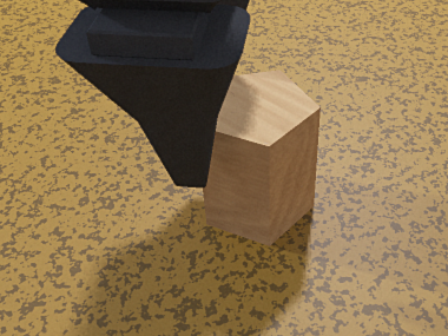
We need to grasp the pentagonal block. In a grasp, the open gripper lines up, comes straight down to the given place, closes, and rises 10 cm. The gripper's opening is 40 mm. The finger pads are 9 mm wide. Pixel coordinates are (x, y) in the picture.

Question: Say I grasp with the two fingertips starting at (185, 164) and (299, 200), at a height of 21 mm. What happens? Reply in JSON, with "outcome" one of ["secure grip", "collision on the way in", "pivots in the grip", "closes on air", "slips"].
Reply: {"outcome": "secure grip"}
